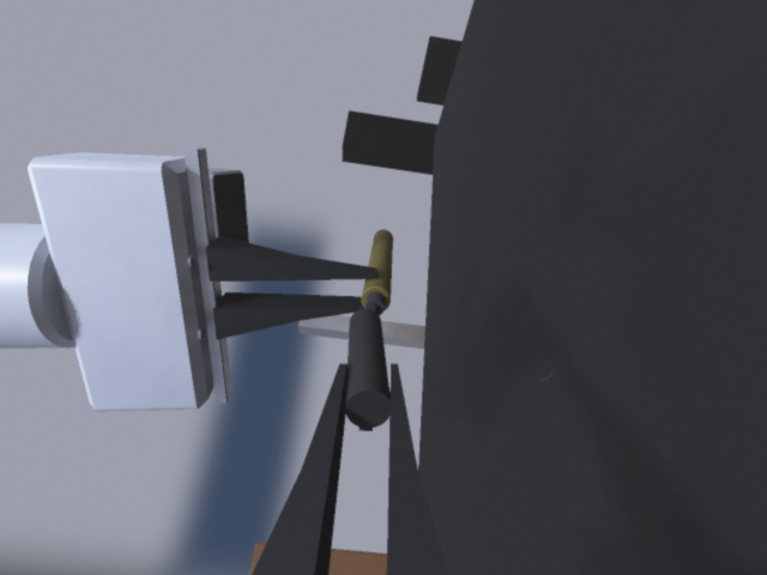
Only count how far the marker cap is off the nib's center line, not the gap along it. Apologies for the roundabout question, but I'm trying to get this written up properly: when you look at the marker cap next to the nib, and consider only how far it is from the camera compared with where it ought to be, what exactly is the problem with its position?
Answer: It's too far from the camera
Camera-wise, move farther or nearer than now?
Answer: Nearer
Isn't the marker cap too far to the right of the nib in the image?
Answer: No
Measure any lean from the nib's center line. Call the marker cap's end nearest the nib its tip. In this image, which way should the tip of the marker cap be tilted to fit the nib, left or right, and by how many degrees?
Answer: Right, 5 degrees
